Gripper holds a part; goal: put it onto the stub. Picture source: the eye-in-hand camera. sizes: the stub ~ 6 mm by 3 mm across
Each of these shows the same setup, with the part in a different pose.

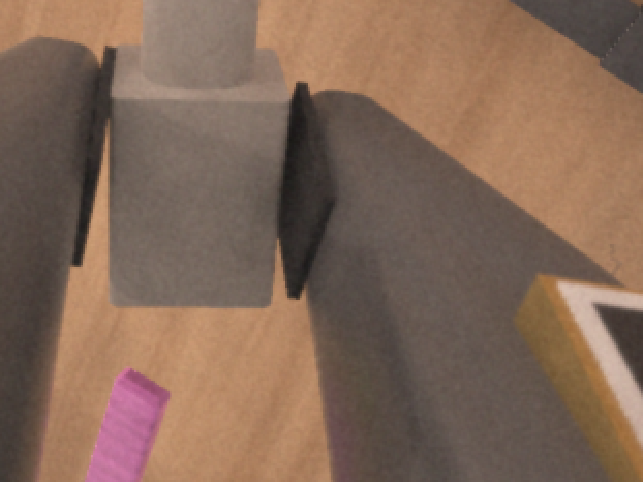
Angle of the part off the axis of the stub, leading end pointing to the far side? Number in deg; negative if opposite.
-3
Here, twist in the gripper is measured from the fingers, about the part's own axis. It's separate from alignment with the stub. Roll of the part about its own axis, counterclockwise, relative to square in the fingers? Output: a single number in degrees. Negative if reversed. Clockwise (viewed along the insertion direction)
0
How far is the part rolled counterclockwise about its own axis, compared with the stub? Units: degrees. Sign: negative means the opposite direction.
30
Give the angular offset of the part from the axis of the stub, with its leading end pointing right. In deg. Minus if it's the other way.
13
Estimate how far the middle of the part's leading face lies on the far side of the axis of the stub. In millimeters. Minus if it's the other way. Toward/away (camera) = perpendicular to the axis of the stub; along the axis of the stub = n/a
1
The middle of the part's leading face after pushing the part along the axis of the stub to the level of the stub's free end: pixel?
[154, 376]

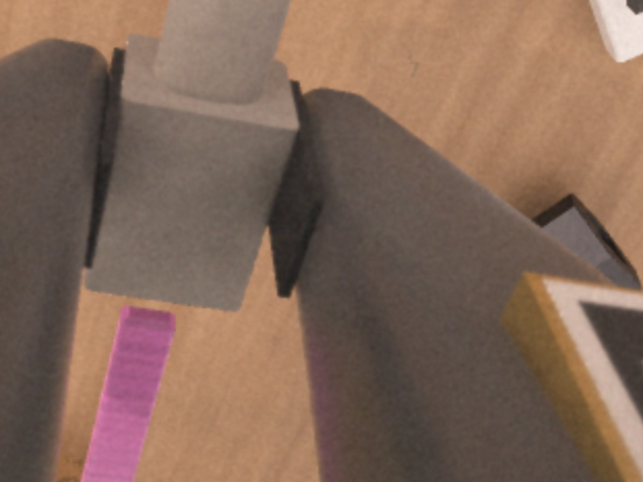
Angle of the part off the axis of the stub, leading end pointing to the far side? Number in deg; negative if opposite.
0
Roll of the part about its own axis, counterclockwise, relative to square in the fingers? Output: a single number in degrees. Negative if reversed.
0
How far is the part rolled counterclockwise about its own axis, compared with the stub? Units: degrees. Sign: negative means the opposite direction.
0
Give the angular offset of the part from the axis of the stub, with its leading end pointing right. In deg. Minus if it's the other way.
0
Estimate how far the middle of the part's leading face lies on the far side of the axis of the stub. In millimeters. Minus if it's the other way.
0
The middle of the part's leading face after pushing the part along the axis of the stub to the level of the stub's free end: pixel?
[149, 314]

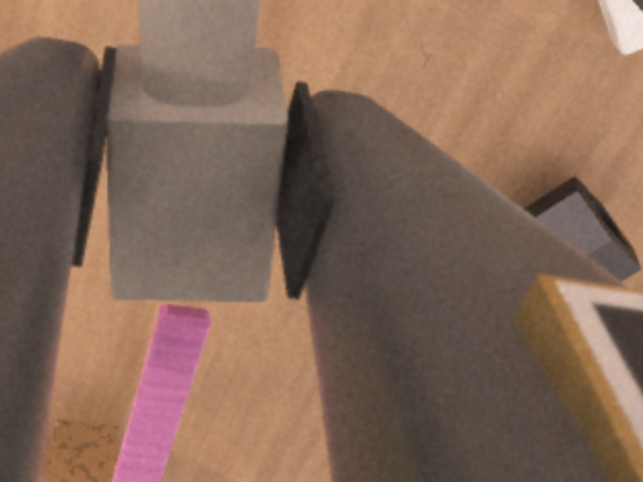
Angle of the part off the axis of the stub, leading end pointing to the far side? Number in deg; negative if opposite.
3
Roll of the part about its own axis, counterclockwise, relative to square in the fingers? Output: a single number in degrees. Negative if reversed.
0
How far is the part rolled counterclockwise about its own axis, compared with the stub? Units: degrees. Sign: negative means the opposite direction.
-1
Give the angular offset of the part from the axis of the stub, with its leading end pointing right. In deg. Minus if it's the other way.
10
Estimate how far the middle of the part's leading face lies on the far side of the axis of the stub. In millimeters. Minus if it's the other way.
-4
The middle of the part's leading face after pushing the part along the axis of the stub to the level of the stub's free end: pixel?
[168, 333]
